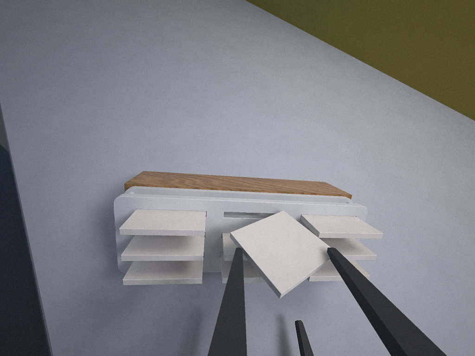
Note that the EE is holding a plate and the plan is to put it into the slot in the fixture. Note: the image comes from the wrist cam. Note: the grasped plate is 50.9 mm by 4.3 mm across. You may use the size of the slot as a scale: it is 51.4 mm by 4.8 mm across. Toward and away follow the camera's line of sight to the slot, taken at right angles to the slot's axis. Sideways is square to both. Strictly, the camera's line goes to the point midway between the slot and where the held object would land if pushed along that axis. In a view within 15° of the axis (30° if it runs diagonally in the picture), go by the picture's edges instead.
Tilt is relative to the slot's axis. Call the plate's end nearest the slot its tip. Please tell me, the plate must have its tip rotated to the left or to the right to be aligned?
To the right.

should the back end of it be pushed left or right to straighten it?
left

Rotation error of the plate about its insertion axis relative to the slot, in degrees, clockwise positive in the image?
-5.1

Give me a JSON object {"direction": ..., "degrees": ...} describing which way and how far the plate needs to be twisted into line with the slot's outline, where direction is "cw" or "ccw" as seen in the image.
{"direction": "cw", "degrees": 5.1}

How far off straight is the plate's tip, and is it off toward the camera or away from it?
27.2°, toward the camera
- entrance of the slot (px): (255, 215)
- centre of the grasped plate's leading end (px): (258, 222)
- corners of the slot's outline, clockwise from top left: (223, 212), (285, 214), (284, 219), (223, 217)
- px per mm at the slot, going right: 1.2
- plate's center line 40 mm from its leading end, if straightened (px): (276, 256)
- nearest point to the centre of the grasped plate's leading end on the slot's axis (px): (259, 224)
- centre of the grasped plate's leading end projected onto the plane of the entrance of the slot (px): (254, 214)
